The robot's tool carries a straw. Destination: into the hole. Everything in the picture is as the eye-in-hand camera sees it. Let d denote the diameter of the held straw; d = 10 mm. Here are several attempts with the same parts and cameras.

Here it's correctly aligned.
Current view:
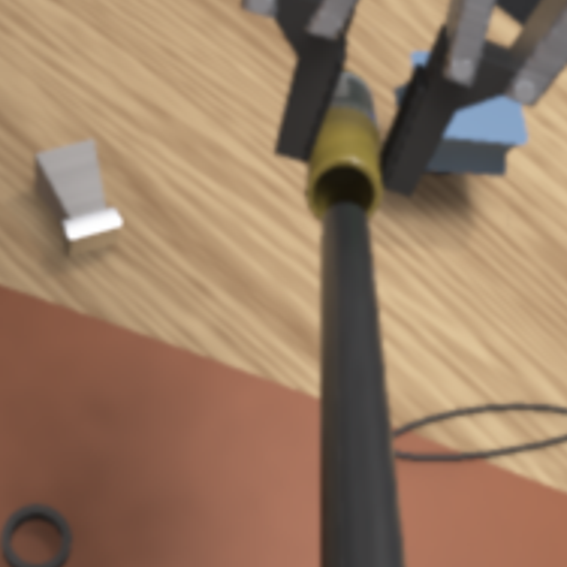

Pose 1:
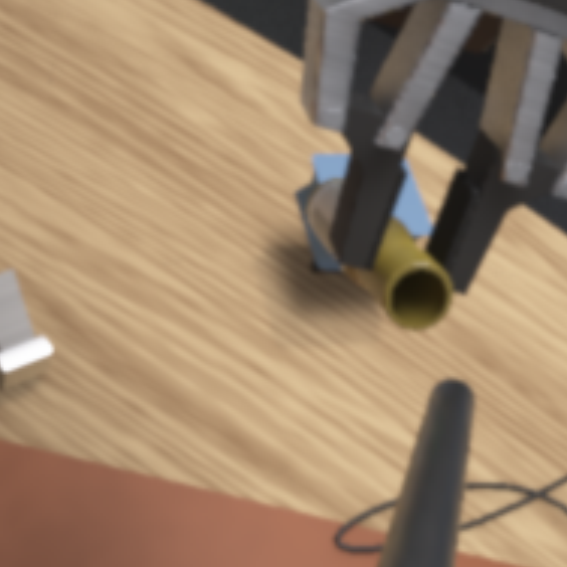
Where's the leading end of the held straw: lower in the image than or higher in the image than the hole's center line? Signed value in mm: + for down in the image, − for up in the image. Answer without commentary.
+13.5
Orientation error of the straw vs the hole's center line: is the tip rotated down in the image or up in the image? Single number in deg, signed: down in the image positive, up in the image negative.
+9.9
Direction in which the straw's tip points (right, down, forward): [0.13, -0.35, 0.93]

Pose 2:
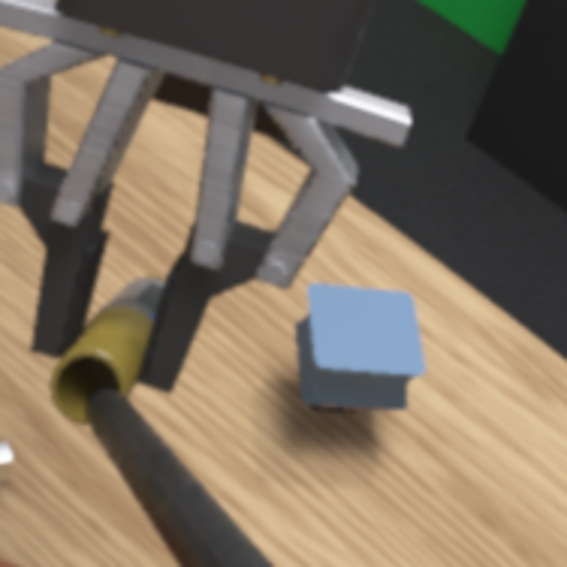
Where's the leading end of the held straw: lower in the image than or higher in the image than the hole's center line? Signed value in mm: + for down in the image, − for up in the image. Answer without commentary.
+4.6
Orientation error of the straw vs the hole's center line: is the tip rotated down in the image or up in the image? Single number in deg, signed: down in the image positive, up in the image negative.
+2.1
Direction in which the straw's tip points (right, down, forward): [-0.34, -0.33, 0.88]

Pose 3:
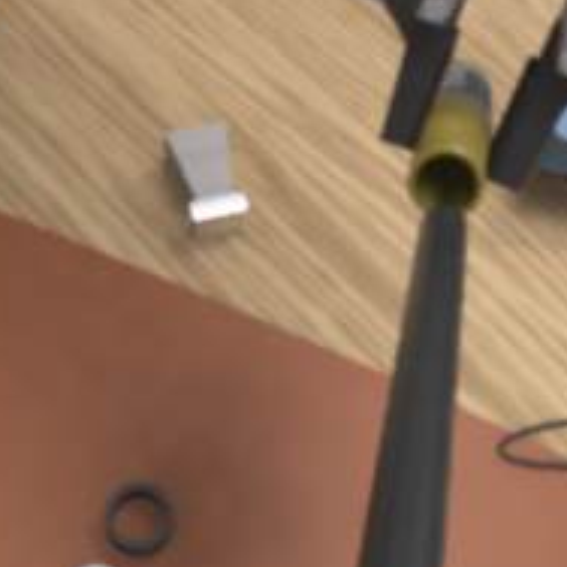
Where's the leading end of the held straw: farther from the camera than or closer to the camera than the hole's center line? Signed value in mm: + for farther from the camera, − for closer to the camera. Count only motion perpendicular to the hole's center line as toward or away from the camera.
+4.1
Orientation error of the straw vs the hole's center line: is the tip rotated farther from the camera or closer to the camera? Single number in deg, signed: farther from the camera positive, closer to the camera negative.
0.0
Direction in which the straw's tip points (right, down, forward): [0.11, -0.58, 0.81]

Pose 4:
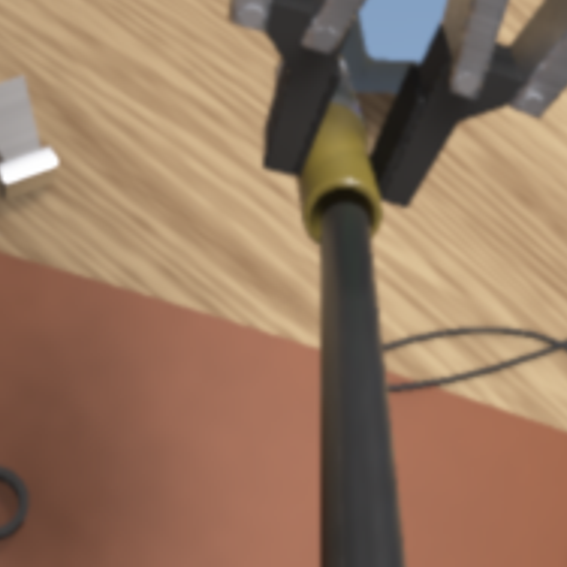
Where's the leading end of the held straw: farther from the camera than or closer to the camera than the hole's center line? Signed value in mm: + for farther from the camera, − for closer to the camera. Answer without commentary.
-0.5
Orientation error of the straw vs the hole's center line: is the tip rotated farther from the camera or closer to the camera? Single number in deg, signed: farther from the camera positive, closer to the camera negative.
+7.8
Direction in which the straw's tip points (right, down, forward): [-0.02, -0.58, 0.81]

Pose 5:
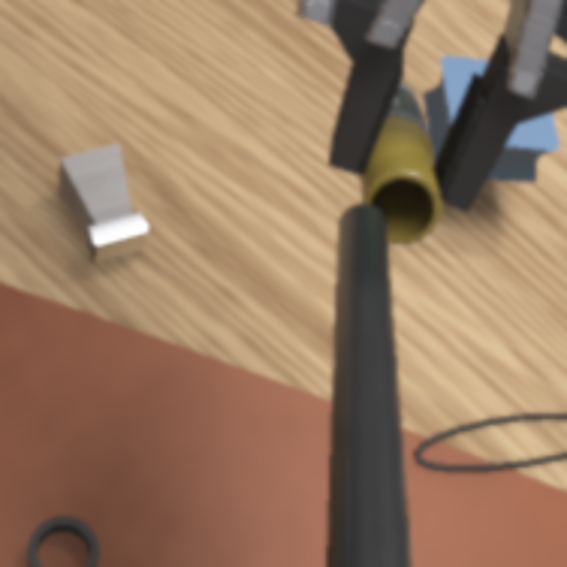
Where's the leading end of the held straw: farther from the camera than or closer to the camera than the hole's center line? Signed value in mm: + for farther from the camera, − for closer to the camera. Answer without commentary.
-1.3
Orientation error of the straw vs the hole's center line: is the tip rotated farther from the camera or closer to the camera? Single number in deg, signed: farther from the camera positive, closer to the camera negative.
+0.1
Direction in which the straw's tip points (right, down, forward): [0.00, -0.58, 0.81]

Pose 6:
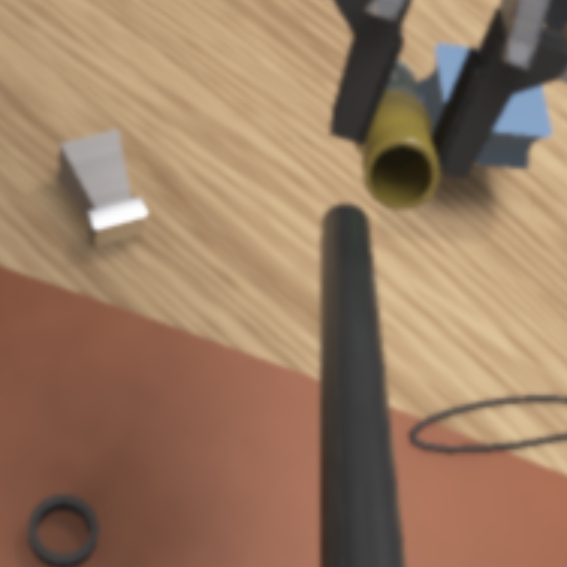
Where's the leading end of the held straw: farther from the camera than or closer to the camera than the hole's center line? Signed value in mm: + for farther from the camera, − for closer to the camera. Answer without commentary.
+2.2
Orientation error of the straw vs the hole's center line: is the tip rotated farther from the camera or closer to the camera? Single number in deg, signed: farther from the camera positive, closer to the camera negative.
0.0
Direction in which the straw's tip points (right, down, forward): [-0.02, -0.58, 0.81]

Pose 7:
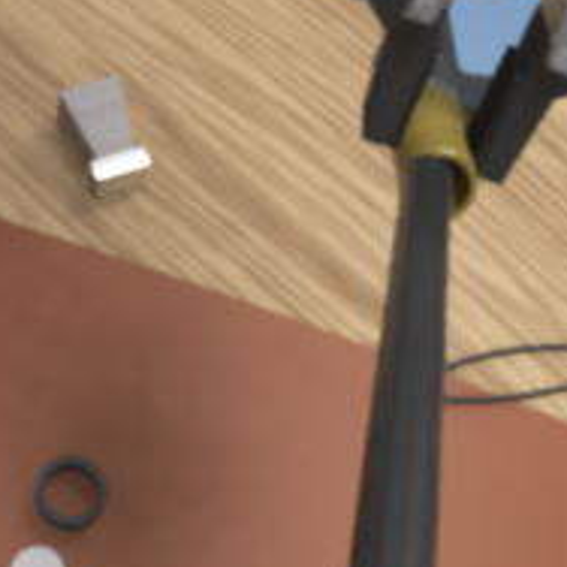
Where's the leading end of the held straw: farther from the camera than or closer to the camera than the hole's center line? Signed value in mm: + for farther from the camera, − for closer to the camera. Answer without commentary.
-7.5
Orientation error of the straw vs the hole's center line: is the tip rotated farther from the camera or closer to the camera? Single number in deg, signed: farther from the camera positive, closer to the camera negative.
+2.3
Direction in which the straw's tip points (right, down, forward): [0.09, -0.64, 0.76]
